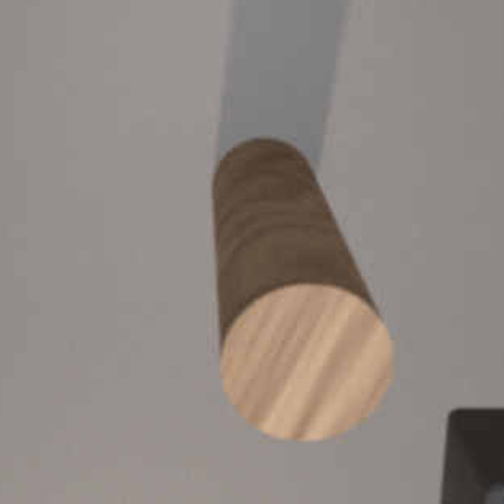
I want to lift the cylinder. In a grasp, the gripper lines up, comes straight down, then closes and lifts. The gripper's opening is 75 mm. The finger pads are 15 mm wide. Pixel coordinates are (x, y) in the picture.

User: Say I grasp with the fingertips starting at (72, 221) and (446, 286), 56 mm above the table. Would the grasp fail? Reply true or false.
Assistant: false
